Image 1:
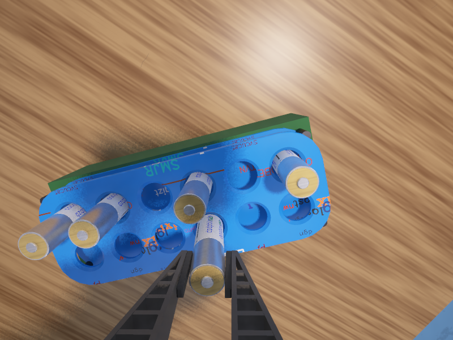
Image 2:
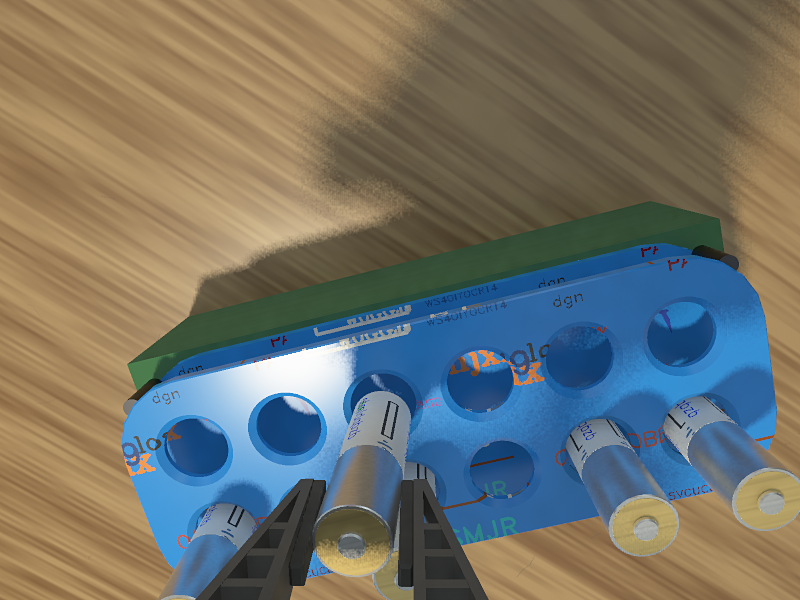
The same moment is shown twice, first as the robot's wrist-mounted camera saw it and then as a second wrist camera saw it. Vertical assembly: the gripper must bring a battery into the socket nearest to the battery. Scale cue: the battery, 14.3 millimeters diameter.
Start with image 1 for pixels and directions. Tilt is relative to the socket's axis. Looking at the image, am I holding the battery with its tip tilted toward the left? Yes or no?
Yes
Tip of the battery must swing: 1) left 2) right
2
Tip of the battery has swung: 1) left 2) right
1
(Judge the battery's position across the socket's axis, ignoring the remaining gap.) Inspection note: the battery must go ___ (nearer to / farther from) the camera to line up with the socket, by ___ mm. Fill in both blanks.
Farther from, 2.1 mm
